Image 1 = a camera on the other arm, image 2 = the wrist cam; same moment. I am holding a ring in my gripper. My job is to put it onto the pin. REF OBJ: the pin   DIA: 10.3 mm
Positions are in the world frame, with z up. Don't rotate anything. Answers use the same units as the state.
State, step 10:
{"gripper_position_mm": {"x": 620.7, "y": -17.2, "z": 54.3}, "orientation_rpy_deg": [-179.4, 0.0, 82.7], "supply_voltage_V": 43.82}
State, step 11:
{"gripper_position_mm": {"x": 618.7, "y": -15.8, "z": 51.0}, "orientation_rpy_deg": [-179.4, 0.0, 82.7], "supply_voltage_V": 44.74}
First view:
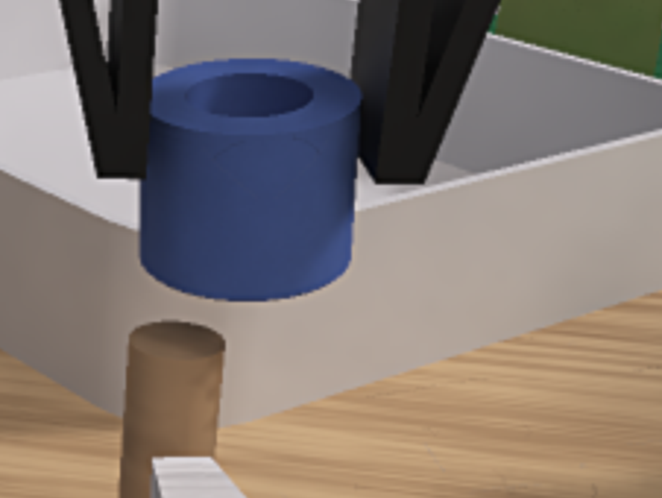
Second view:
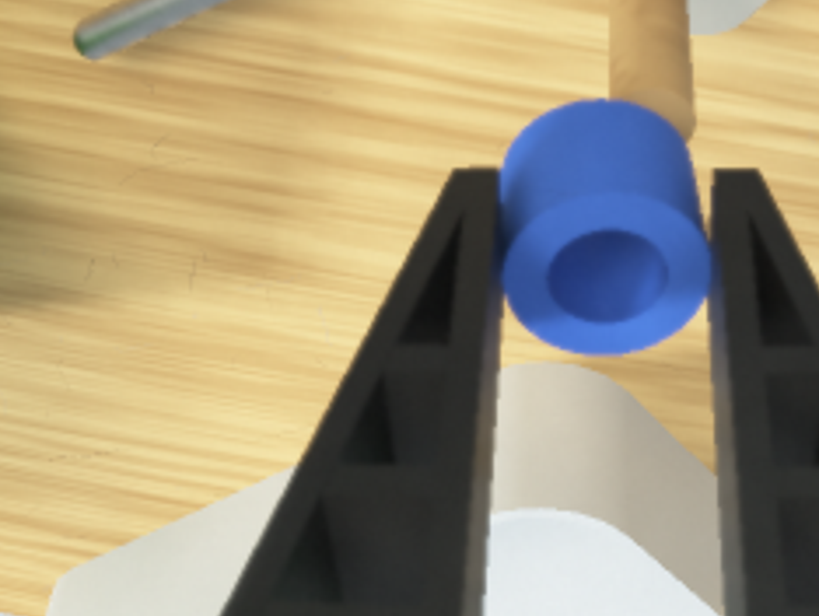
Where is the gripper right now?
{"x": 618.7, "y": -15.8, "z": 51.0}

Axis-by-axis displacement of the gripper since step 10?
{"x": -2.0, "y": 1.4, "z": -3.3}

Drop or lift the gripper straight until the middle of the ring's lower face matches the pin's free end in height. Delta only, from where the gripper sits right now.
{"x": 0.0, "y": 0.0, "z": -9.5}
